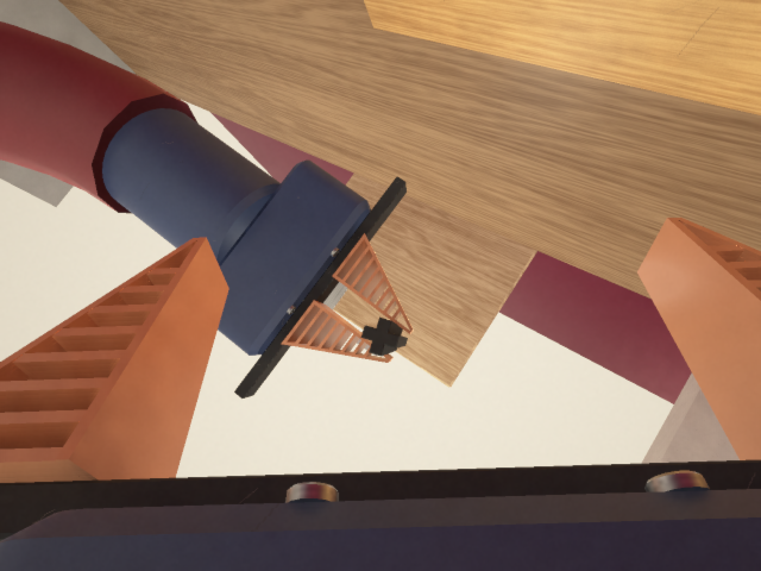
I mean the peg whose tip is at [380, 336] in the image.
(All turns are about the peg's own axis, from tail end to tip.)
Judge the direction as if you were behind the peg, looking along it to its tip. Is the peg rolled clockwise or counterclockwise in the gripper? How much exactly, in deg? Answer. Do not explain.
20 degrees clockwise
